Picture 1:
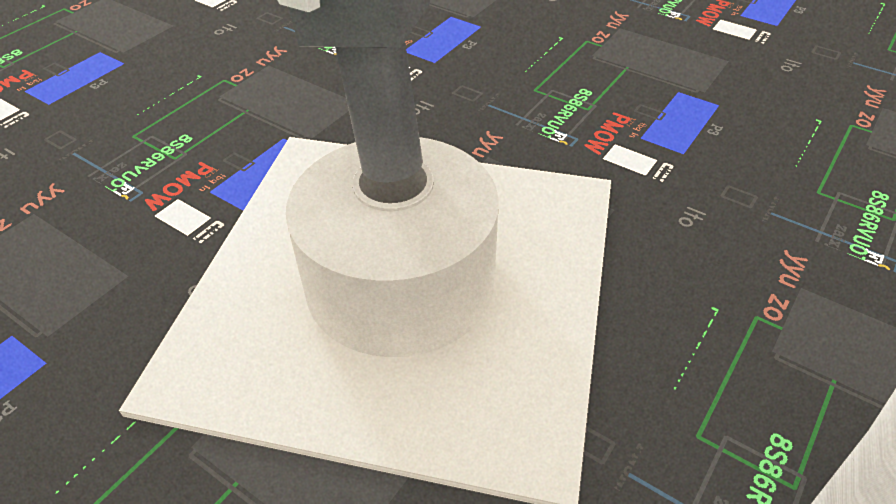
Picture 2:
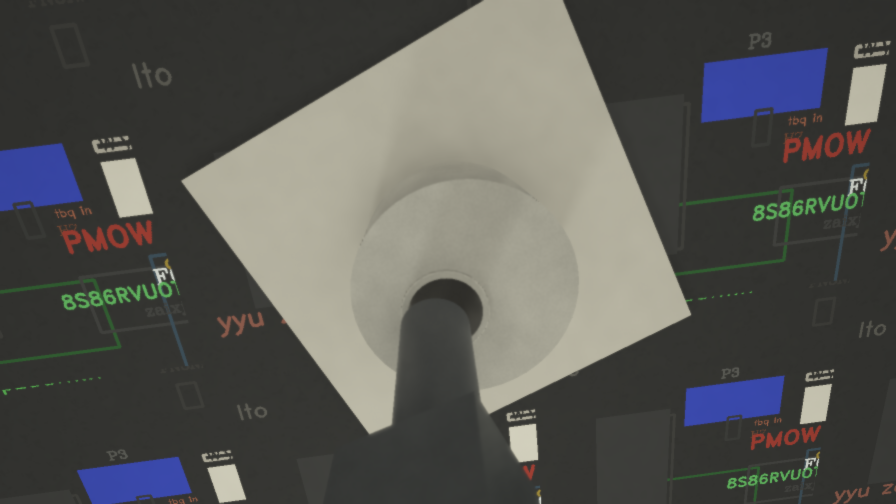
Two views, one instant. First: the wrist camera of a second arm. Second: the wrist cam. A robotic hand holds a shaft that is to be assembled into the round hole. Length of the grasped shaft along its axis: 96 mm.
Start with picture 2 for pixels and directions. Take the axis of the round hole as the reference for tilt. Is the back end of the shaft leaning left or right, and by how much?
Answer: Left, 2°

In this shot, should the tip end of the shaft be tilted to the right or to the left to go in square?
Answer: It should be tilted to the left.

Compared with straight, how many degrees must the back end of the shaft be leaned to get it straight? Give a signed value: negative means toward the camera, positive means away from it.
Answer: -8°

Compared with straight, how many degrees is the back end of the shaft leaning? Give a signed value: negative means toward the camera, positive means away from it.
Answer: +8°

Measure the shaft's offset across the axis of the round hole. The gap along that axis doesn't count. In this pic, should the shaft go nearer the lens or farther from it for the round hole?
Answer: Nearer

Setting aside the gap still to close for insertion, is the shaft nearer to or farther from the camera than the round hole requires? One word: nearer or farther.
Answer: farther

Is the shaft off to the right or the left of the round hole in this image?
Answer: The left

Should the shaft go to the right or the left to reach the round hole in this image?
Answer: The right
